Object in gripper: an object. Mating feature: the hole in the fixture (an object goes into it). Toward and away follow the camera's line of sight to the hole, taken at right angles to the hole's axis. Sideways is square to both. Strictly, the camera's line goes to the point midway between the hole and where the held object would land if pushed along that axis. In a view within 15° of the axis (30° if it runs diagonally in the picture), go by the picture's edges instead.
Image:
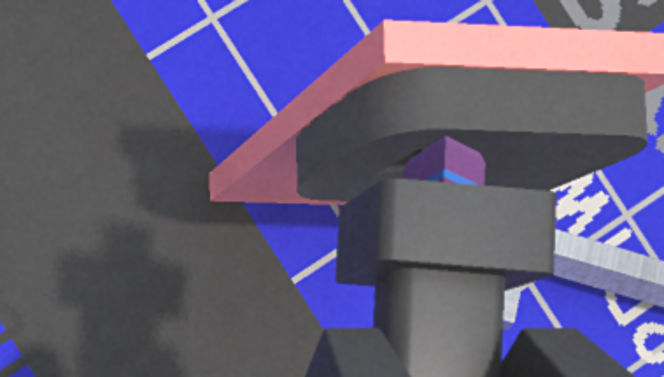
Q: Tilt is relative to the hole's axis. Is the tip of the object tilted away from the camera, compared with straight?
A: Yes
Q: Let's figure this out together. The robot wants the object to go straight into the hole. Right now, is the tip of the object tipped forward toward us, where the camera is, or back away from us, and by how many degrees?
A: Back away from us, 3 degrees.
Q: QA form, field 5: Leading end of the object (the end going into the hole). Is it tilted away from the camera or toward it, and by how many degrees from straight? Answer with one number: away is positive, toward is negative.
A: 3°
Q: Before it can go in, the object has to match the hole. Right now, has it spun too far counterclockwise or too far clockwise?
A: counterclockwise
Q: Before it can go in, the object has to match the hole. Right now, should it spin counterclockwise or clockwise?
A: clockwise
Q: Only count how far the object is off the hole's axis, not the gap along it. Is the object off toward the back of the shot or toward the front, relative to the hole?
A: Toward the front
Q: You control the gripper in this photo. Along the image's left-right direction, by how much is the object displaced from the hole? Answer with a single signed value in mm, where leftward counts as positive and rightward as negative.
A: -3 mm
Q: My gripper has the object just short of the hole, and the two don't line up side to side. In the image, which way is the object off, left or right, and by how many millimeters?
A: Right, 3 mm
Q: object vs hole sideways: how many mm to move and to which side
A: 3 mm, left
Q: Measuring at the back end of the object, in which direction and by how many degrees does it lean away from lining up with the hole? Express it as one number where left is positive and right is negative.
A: +4°
